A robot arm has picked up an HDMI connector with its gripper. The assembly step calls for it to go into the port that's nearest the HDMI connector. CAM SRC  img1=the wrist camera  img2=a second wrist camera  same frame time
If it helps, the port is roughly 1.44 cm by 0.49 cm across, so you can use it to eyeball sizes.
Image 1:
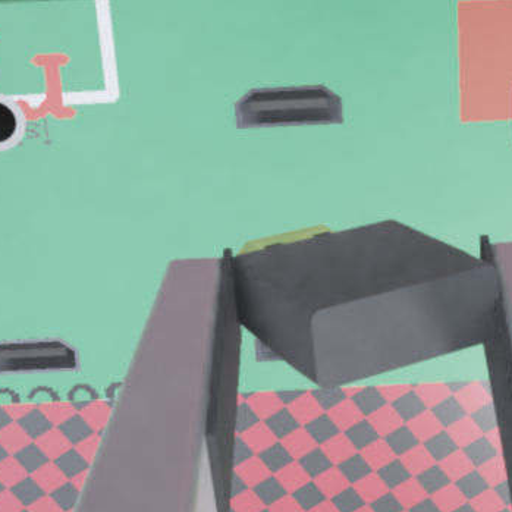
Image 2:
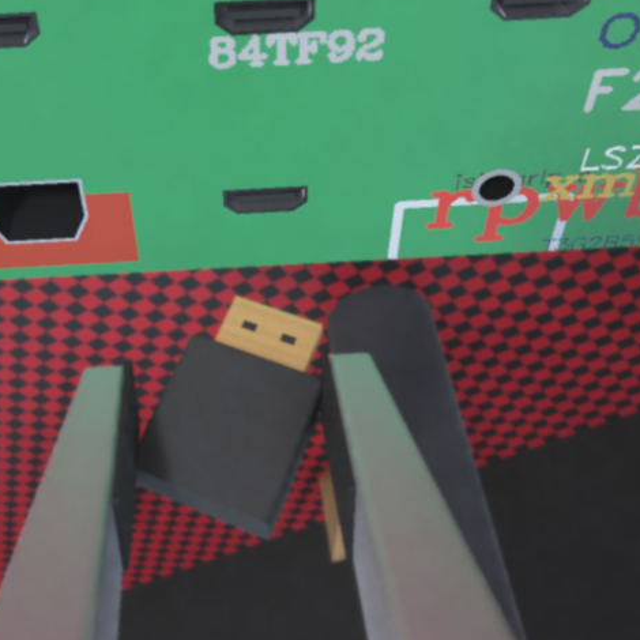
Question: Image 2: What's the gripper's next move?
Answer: Swing the HDMI connector's tail end 27° right and 9° towards the camera, pivoting on its tip. Shift the HDMI connector 6.1 mm away from the camera. Then slide it straight in.
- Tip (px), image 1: (286, 250)
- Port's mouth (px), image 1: (288, 106)
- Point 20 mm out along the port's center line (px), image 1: (283, 161)
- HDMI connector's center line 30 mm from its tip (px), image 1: (408, 323)
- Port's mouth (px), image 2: (265, 200)
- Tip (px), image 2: (279, 316)
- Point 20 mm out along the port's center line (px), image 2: (274, 280)
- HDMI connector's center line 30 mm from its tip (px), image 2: (200, 499)
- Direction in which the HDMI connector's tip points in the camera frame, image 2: [0.40, -0.75, 0.54]
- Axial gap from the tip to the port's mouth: 32.8 mm
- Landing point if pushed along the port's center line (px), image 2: (263, 176)
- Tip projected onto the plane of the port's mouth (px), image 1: (293, 144)
